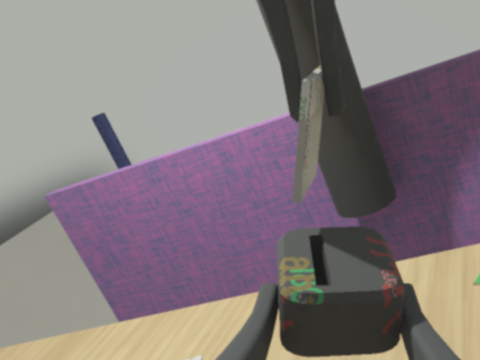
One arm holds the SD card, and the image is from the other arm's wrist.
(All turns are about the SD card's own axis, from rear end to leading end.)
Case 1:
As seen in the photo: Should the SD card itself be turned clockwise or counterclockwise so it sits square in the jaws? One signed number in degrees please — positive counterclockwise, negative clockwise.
14
